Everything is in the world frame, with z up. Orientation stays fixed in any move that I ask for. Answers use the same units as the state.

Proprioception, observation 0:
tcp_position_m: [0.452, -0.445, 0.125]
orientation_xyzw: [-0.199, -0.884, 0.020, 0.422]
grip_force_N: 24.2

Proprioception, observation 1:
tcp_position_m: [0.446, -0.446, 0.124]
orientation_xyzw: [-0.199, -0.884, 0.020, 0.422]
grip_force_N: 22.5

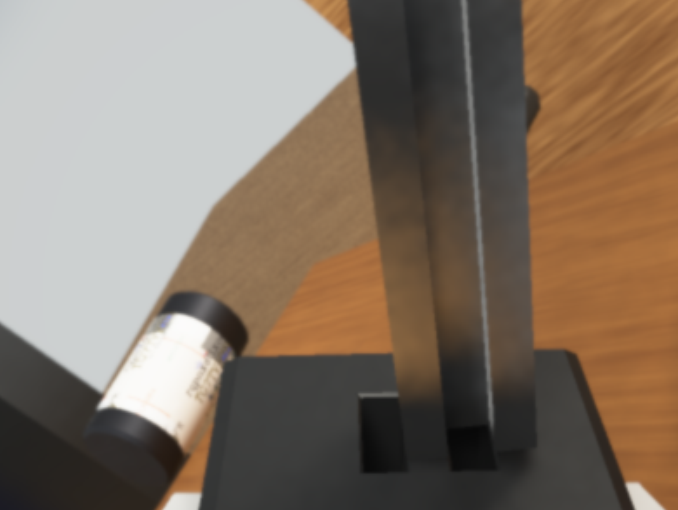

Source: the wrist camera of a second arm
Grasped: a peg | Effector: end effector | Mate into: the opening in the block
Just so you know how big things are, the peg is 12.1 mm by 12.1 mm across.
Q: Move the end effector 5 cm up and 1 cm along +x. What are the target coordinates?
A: [0.456, -0.446, 0.174]
